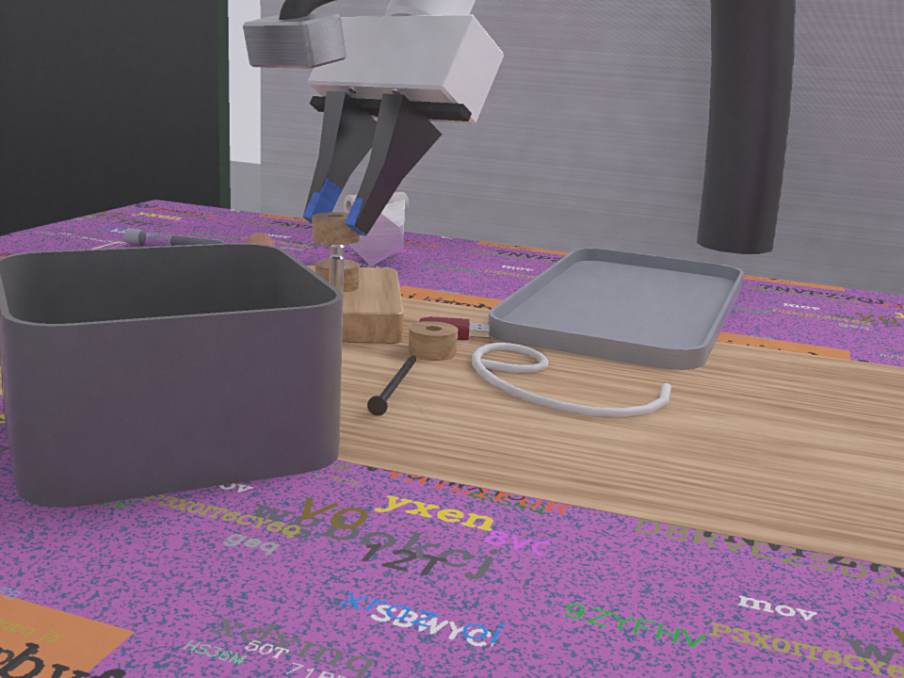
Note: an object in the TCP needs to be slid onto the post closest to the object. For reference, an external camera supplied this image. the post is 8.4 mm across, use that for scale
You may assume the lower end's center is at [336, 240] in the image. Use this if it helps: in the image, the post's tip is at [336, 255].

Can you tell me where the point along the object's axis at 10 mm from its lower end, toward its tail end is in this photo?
[336, 223]

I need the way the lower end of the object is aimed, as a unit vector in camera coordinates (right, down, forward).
[-0.02, 0.96, 0.27]

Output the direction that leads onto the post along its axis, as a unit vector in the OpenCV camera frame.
[-0.06, 0.95, 0.30]

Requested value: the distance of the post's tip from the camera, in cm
58.1 cm

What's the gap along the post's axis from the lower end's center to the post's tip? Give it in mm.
9 mm

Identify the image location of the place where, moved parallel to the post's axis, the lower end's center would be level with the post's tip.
[336, 255]

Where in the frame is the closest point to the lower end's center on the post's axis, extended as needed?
[337, 241]

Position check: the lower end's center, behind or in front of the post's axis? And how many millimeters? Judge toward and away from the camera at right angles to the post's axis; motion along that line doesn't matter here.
Hard to tell from this view: probably between 8 mm in front and 3 mm behind. A closer look or another angle would help.

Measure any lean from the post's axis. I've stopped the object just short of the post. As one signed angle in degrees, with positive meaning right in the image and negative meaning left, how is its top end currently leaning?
-2°

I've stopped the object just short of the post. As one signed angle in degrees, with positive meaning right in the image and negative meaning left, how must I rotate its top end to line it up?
2°

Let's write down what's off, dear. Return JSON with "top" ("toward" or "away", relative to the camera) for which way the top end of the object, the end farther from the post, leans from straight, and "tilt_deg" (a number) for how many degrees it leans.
{"top": "away", "tilt_deg": 2}

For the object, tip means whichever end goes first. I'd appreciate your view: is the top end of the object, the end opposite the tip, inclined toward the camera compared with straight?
No

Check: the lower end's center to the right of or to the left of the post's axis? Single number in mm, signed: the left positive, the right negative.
0

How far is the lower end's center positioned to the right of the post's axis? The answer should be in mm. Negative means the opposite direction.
0

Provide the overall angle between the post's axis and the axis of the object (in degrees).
3 degrees
